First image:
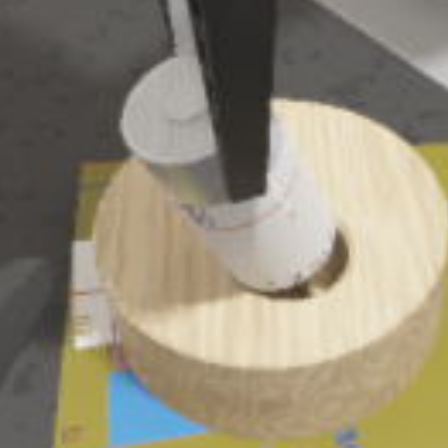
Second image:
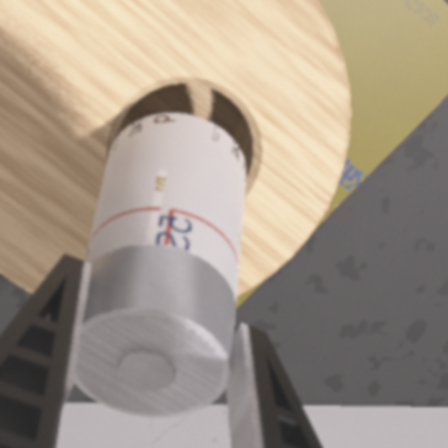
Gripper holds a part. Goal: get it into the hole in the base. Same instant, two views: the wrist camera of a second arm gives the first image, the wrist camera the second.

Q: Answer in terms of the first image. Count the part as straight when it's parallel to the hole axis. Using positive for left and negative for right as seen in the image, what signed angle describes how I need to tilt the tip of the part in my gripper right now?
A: 17°
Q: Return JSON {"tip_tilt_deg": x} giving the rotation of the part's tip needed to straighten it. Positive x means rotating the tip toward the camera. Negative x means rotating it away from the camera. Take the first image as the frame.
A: {"tip_tilt_deg": 6}
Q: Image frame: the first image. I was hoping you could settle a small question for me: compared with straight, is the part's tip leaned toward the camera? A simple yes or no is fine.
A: No
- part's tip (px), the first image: [279, 239]
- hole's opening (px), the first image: [290, 249]
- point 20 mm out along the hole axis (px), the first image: [286, 203]
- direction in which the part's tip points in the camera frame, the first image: [0.21, 0.47, 0.86]
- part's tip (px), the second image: [176, 170]
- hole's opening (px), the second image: [184, 154]
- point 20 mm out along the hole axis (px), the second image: [185, 187]
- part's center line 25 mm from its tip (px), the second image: [165, 242]
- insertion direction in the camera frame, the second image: [0.01, -0.53, 0.85]
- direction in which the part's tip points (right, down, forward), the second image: [0.11, -0.75, 0.65]
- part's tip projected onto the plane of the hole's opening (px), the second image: [176, 162]
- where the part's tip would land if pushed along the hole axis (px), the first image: [280, 250]
